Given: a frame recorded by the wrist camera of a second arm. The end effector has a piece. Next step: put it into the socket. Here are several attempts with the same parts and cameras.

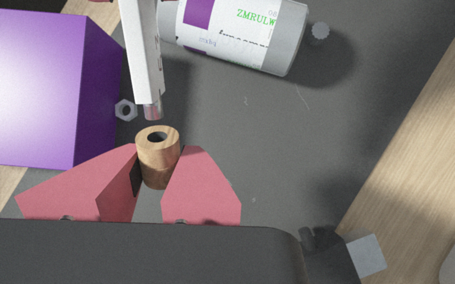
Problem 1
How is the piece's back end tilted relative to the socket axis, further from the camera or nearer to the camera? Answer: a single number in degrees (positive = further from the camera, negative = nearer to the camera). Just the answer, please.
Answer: 12.2
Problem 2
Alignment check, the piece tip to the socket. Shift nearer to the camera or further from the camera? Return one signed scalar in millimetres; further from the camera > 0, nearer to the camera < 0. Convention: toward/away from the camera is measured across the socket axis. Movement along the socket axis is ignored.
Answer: -3.5
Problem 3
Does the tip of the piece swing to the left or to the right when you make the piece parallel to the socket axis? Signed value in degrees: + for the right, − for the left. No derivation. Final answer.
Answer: -0.2
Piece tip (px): (154, 117)

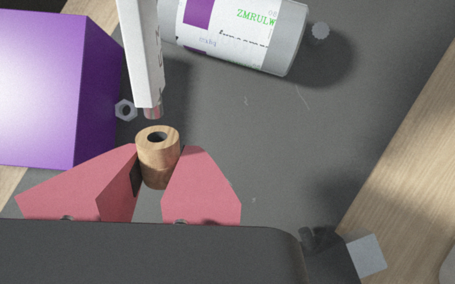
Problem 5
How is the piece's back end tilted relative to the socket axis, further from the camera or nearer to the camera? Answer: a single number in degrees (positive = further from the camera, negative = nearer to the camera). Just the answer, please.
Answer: 0.0
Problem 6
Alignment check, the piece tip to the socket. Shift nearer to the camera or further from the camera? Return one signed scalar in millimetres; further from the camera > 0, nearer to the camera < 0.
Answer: 0.0
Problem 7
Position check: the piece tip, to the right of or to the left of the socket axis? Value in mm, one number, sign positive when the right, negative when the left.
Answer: 0.0
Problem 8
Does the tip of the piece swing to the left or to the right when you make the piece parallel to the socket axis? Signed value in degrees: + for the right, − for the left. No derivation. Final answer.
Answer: 0.0
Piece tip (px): (154, 114)

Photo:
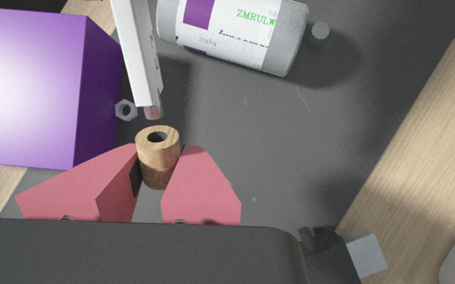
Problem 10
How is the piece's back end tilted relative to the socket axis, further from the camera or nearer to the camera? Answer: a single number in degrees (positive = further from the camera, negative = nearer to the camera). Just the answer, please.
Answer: 7.0
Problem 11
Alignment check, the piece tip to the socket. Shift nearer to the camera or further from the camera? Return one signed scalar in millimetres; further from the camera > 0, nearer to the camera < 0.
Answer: -4.3
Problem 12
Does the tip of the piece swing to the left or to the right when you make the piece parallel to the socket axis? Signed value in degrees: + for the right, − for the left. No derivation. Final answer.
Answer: -3.8
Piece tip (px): (154, 116)

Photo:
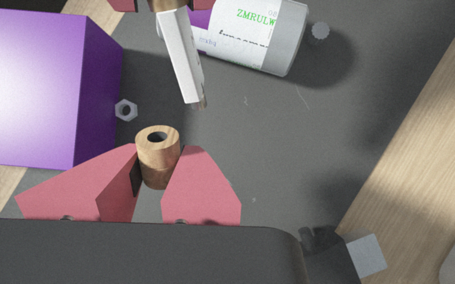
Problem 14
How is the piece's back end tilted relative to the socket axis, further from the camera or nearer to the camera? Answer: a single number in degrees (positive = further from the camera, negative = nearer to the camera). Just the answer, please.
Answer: -3.3
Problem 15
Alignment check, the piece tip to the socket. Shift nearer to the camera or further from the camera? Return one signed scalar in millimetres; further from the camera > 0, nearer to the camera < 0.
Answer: -16.9
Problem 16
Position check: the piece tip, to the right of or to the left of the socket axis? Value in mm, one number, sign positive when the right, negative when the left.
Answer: 20.0
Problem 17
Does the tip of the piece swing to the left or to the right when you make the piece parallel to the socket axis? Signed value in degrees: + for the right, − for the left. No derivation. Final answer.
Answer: -12.3
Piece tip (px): (199, 106)

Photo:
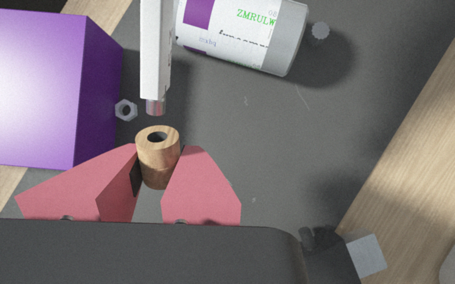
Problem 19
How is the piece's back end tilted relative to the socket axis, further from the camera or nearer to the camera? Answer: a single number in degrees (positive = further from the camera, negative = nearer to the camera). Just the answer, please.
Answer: 7.8
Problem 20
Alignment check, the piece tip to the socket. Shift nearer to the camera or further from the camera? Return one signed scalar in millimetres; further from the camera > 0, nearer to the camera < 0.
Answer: -1.5
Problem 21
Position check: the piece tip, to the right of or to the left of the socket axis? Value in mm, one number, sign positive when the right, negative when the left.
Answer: 0.7
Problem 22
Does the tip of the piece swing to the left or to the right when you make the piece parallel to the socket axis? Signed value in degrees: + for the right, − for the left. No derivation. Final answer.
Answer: 8.5
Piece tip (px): (155, 112)
